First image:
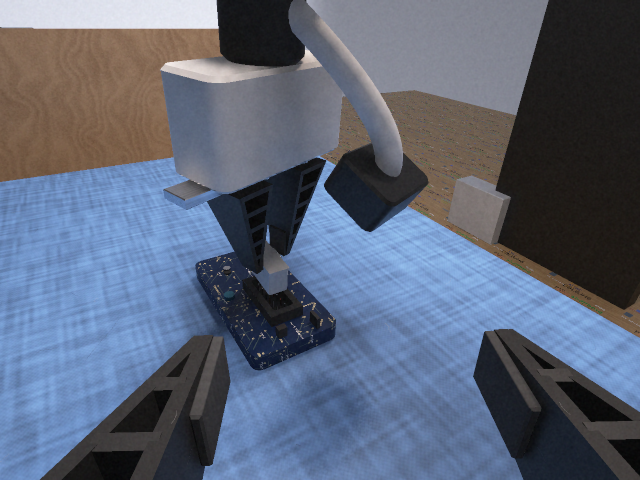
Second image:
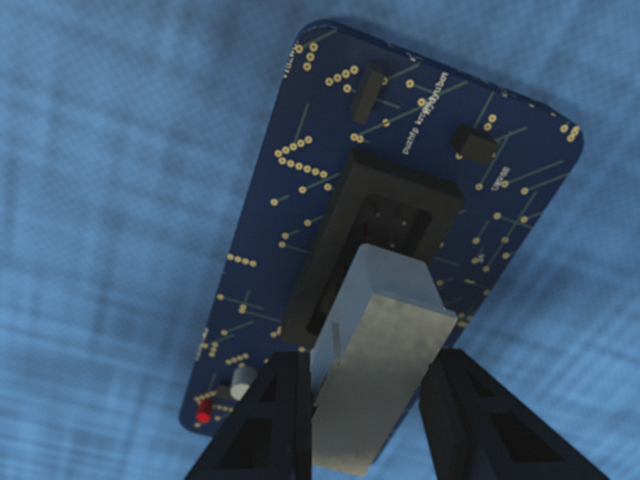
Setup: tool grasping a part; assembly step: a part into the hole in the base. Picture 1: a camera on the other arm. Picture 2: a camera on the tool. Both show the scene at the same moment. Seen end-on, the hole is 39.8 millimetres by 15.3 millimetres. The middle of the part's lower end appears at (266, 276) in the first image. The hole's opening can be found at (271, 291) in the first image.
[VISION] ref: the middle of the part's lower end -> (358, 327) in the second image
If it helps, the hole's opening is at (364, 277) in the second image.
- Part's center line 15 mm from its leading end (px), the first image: (266, 260)
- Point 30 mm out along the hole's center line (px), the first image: (270, 257)
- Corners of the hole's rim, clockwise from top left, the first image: (250, 280), (268, 274), (293, 303), (274, 310)
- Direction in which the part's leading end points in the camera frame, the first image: [-0.07, 0.83, 0.56]
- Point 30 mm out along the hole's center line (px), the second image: (378, 379)
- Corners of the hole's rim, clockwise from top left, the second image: (367, 191), (435, 213), (362, 347), (304, 332)
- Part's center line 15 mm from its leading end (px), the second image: (365, 377)
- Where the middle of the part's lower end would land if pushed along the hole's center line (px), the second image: (355, 299)
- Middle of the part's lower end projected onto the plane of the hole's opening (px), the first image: (266, 287)
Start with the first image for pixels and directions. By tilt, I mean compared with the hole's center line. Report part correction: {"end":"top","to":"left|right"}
{"end":"top","to":"left"}
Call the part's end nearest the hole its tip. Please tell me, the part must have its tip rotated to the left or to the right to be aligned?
To the right.
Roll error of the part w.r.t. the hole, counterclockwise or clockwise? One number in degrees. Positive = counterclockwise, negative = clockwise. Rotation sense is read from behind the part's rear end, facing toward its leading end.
0
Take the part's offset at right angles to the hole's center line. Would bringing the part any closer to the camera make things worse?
No
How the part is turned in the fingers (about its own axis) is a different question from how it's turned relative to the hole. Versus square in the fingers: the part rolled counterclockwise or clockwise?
Clockwise
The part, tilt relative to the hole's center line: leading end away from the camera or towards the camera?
Away
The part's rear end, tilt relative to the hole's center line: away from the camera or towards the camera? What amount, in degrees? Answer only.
Towards, 3°
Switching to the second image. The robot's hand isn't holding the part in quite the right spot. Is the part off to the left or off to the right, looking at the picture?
It's off to the left.
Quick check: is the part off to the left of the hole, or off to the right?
It's off to the left.
